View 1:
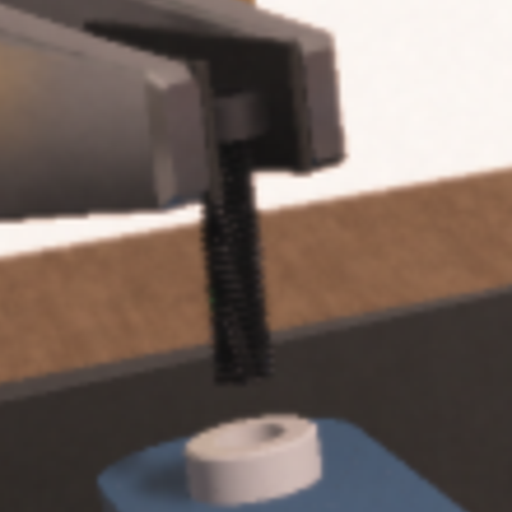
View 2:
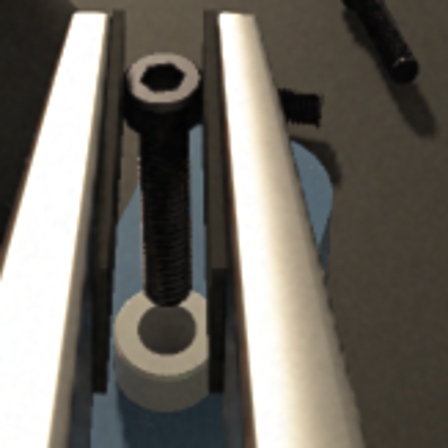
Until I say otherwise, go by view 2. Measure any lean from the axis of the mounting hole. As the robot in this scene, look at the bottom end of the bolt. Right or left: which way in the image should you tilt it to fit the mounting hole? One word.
left
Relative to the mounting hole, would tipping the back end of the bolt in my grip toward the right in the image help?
Yes
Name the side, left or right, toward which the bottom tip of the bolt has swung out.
right
